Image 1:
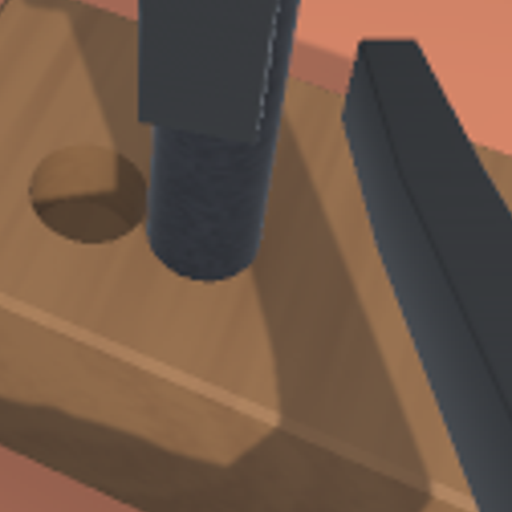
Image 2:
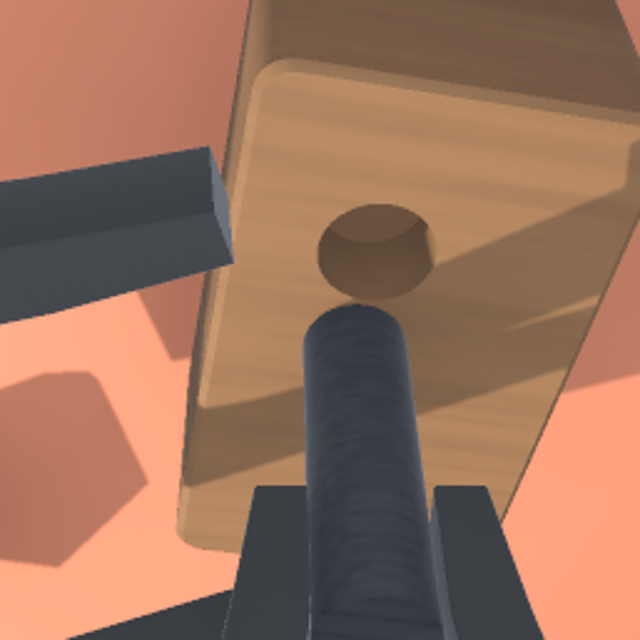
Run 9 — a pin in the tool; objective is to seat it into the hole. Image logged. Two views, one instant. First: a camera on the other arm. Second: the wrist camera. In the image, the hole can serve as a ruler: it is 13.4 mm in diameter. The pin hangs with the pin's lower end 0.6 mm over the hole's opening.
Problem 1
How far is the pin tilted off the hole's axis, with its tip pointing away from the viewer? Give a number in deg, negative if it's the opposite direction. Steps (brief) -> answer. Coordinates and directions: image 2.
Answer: Tip at (354, 346)
30 mm back along its center line: (367, 526)
If it were straight, that would be at (366, 541)
The difference has a component of 14.4 px toward the viewer
At about 6.47 px/mm, that's 14.4 / 6.47 = 2.2 mm
Its tail end leans asin(2.2 / 30) = 4° that way, so its tip points away from the viewer
Answer: 4
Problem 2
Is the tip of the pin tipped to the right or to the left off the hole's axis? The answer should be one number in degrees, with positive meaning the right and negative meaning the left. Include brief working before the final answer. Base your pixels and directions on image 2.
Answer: Tip at (354, 346)
30 mm back along its center line: (367, 526)
If it were straight, that would be at (366, 541)
The difference has a component of 2.9 px to the right
At about 9.96 px/mm, that's 2.9 / 9.96 = 0.3 mm
Its tail end leans asin(0.3 / 30) = 1° that way, so its tip points to the left
Answer: -1
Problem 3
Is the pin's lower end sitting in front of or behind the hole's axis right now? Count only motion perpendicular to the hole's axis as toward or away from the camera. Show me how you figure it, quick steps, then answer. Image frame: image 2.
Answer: Image 2: tip at (354, 346), hole at (376, 253)
Image 1: tip at (203, 232), hole at (88, 192)
Let g be the gap along the axis, d the offset away from image 2's camera, and s the offset to the right in image 2
s ≈ -3.3 mm
In image 2 it looks 10.6 mm out along the axis: 0.6 g + 0.8 d + 0.02 s = 10.6
In image 1 it looks 12.9 mm across the axis (right is positive): 1.0 d + 0.01 s = 12.9
Solving: g = 0.5 mm, d = 12.9 mm
Answer: Behind
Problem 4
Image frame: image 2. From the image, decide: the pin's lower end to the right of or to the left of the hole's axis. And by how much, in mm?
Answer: Left, 3.3 mm
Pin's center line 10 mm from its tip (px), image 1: (209, 176)
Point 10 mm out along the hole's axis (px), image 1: (96, 137)
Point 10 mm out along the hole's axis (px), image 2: (381, 310)
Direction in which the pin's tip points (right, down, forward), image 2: [0.00, -0.64, 0.77]
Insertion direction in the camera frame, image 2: [0.00, -0.70, 0.72]
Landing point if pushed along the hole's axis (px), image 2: (354, 343)
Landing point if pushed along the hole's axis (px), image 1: (202, 236)
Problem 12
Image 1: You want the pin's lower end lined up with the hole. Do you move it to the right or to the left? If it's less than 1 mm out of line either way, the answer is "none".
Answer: Left
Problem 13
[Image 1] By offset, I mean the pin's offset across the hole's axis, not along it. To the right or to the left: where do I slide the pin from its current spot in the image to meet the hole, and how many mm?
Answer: To the left, 13.1 mm
